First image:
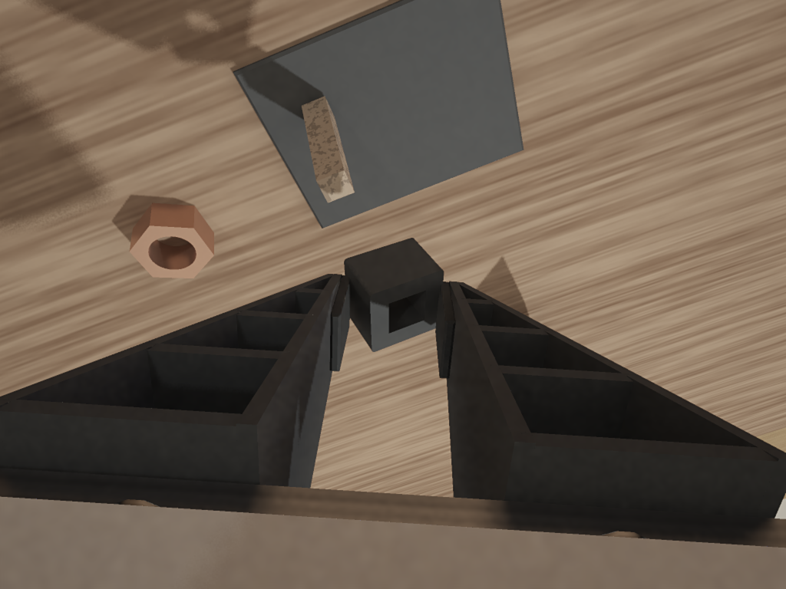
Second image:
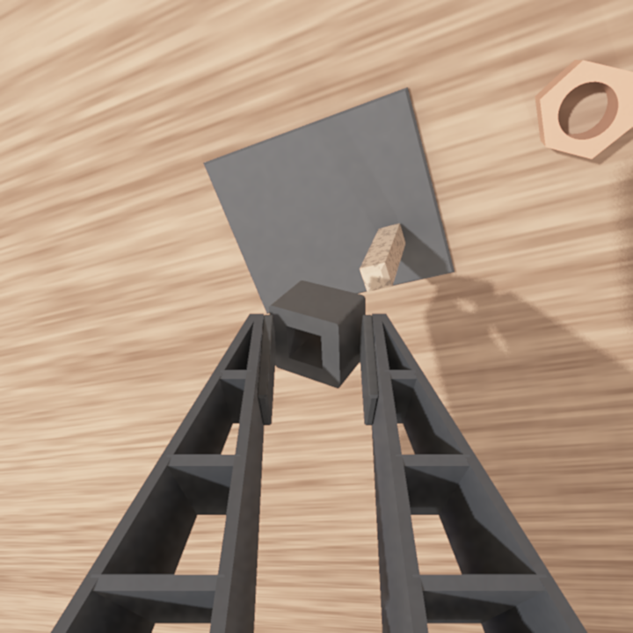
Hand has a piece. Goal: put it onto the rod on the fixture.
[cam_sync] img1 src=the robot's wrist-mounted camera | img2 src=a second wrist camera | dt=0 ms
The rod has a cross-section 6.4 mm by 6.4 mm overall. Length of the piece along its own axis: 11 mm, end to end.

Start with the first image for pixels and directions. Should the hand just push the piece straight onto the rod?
No. Tilt the piece's back end 16° left and 2° farther from the camera, pivoting on its leading end. Twist it 19° counterclockwise, as seen from its back end. Move the piece 4.2 mm left and 2.7 mm closer to the camera. Then push it straight on.
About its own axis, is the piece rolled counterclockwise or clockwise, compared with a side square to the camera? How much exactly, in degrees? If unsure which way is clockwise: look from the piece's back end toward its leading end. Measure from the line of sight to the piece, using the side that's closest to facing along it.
clockwise, 27°
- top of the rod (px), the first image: (336, 190)
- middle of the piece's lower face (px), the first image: (379, 276)
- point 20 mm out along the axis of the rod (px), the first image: (351, 252)
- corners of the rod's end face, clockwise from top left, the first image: (324, 187), (341, 180), (348, 193), (331, 200)
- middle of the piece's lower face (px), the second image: (333, 318)
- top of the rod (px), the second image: (375, 279)
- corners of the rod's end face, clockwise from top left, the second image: (365, 274), (380, 270), (385, 285), (369, 288)
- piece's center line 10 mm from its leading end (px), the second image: (307, 344)
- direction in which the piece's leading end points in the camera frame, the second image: [0.50, -0.48, 0.72]
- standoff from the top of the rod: 25.4 mm
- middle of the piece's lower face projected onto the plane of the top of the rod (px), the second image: (356, 270)
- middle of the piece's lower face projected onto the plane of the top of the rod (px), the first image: (357, 195)
